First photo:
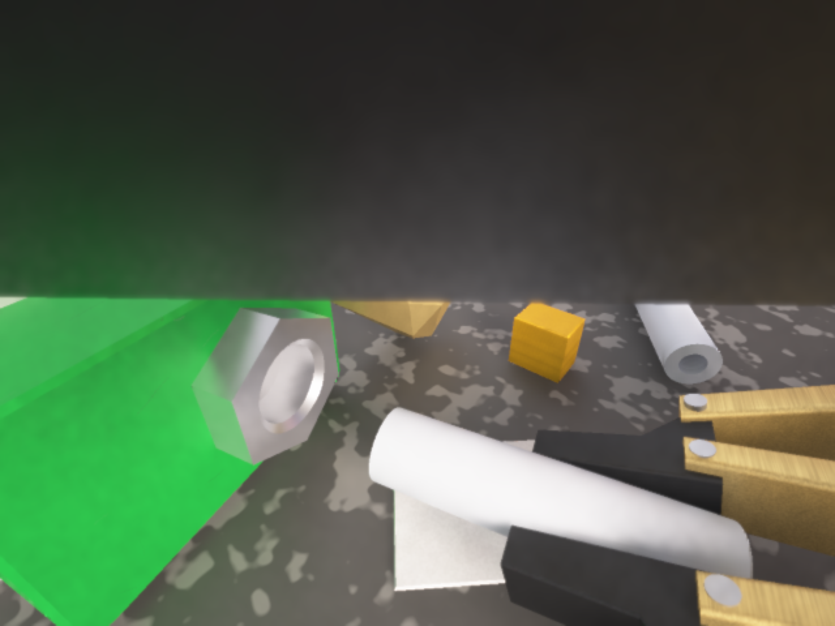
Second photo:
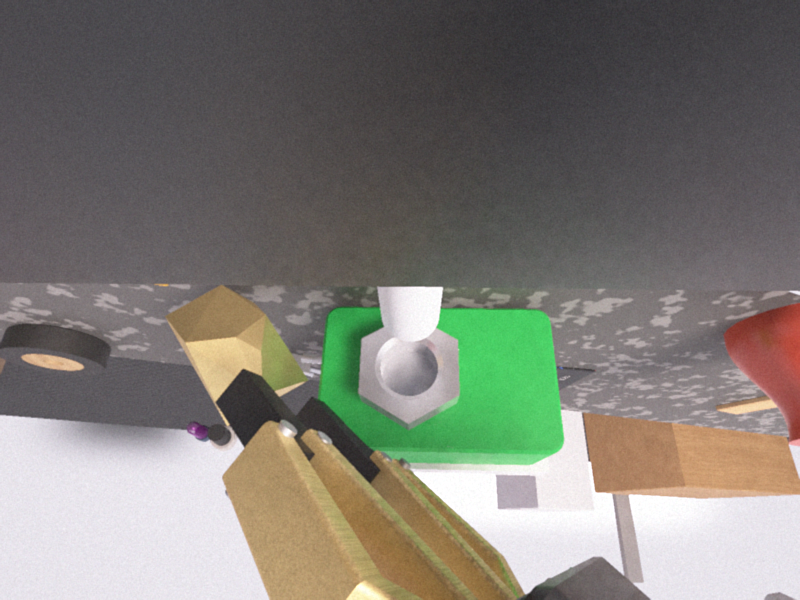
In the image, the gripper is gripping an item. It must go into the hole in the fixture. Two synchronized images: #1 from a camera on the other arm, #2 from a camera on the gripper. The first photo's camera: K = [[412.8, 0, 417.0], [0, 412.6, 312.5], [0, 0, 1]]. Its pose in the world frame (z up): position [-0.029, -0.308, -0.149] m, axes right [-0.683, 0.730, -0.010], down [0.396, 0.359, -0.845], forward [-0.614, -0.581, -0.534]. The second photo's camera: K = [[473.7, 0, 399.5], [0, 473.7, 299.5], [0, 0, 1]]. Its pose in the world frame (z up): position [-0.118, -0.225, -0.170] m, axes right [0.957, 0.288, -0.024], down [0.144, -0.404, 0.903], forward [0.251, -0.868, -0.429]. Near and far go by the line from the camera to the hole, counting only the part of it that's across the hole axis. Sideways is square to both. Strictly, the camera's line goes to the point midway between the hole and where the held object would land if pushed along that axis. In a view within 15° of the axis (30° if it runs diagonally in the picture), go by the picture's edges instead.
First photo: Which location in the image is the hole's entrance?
[294, 385]
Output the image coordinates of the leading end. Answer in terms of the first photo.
[388, 443]
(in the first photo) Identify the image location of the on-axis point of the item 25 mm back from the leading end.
[483, 479]
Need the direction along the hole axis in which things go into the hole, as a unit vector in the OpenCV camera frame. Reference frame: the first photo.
[-0.91, -0.22, 0.36]
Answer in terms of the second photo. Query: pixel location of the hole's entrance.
[409, 366]
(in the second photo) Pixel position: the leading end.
[410, 314]
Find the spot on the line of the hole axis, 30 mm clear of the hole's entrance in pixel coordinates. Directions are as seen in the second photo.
[408, 337]
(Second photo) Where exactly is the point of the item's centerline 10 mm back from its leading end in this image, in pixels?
[410, 301]
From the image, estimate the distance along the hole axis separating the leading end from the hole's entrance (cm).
2.81
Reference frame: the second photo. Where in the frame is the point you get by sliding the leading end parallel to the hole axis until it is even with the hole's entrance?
[410, 344]
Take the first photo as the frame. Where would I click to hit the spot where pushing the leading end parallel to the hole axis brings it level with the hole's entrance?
[299, 410]
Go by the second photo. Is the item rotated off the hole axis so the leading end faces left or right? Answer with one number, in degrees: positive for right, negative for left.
0
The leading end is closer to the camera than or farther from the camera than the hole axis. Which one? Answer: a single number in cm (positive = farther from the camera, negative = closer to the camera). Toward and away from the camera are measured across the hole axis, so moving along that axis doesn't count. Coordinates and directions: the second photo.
0.87
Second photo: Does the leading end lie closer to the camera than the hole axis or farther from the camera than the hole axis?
Farther
